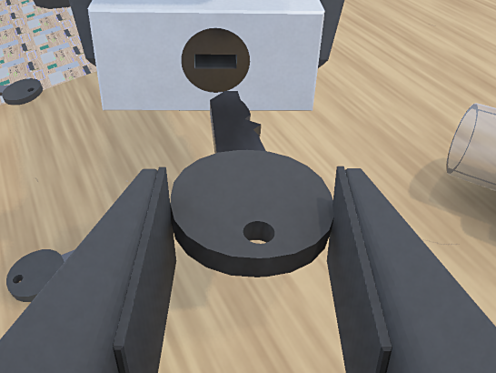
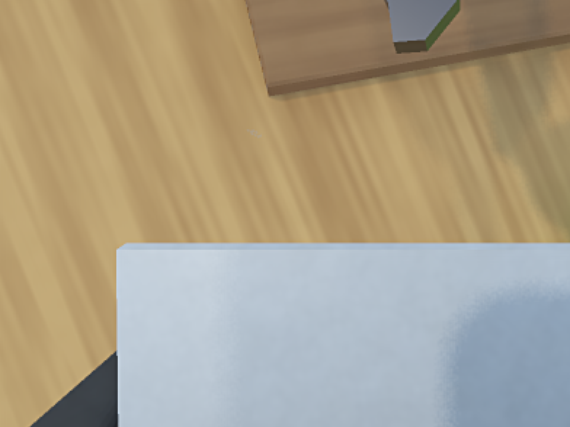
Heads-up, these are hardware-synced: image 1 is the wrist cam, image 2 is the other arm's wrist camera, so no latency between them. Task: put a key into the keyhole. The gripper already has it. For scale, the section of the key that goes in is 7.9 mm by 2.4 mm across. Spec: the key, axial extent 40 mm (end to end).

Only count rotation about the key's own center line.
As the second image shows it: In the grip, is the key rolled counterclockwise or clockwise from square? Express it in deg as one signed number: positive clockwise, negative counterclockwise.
-3.9
